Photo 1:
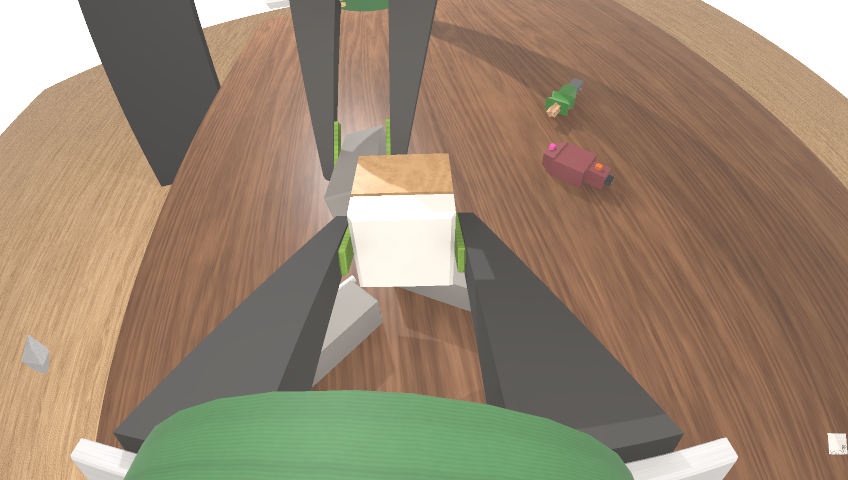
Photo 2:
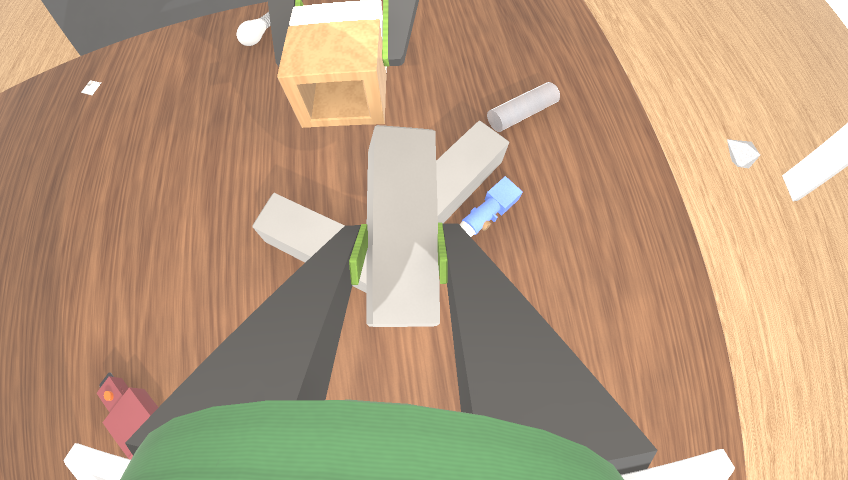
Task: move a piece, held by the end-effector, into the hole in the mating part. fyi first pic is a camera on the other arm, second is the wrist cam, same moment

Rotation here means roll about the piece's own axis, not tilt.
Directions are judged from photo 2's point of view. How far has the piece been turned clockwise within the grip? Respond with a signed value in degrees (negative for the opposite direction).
13
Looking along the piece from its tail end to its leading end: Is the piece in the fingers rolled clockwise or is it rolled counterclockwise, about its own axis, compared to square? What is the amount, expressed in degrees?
13° clockwise
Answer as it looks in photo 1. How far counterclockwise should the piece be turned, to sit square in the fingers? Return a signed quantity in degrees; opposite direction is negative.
-13
